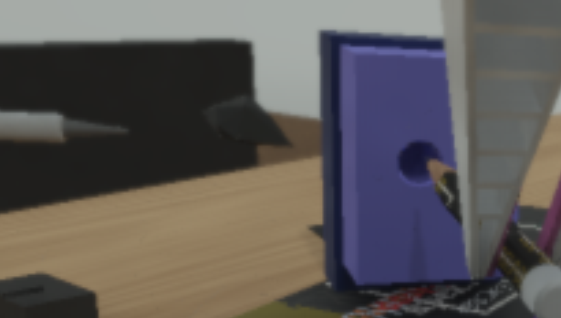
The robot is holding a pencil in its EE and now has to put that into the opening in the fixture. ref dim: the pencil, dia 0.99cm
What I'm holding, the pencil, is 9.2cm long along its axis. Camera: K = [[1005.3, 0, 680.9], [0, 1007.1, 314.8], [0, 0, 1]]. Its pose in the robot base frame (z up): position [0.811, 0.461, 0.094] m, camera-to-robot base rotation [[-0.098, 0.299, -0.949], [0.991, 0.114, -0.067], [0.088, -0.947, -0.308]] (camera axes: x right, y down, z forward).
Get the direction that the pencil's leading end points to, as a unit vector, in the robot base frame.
[-0.81, -0.57, 0.12]

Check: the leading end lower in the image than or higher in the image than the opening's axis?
higher

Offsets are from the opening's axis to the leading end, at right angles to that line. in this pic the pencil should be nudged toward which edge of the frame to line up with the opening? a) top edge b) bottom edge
b

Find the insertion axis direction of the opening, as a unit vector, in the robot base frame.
[-0.84, -0.54, 0.00]

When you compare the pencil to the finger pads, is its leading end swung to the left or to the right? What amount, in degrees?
0.0 degrees

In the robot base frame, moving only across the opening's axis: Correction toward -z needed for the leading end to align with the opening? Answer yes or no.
yes

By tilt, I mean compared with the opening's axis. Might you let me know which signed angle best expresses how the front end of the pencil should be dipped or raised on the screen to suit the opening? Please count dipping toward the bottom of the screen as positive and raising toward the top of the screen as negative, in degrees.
+7.3°

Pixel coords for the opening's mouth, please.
(420, 163)

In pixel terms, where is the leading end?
(427, 158)

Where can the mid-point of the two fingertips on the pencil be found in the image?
(511, 269)

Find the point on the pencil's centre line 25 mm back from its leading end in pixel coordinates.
(455, 189)

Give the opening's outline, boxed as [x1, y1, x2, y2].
[399, 143, 440, 183]

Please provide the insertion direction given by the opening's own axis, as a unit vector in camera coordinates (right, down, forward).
[-0.46, -0.31, 0.83]

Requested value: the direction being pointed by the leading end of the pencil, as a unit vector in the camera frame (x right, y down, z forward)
[-0.47, -0.43, 0.77]

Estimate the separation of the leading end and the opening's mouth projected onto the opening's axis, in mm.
12

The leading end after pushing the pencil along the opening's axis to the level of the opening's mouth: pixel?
(416, 150)
